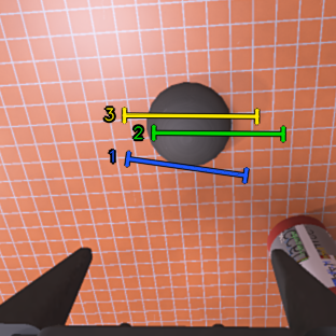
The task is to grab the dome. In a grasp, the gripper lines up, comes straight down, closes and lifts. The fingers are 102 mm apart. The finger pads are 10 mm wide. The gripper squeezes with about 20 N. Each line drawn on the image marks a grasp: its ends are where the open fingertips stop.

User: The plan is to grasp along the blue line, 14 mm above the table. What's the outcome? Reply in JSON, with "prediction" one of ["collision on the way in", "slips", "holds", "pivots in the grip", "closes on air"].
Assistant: {"prediction": "slips"}
